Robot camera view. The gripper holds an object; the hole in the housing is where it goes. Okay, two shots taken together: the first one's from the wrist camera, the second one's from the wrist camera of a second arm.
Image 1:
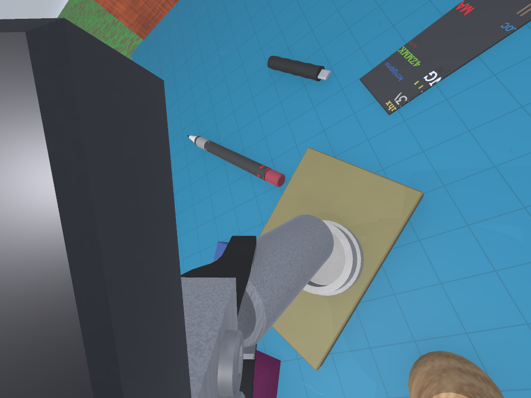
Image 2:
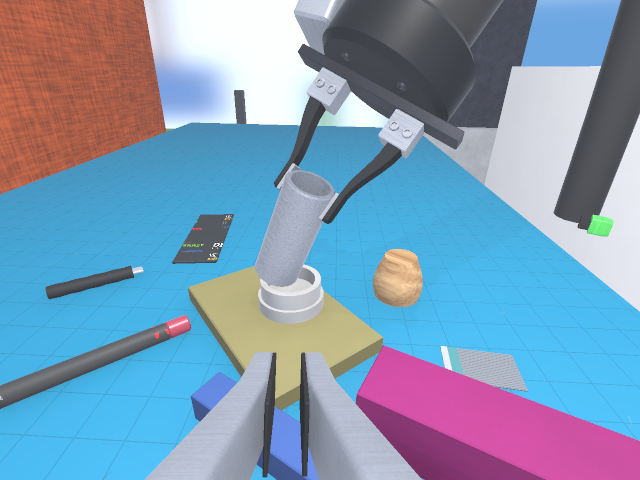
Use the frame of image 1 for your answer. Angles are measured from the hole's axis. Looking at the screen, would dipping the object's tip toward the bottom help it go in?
Yes

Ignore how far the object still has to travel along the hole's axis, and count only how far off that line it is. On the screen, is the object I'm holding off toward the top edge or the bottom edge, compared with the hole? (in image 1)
top

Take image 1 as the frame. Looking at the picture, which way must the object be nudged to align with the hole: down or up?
Down

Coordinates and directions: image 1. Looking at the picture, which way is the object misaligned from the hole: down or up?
Up

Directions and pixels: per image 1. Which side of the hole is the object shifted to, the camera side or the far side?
The far side, 3.3 mm.

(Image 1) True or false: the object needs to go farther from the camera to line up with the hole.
False
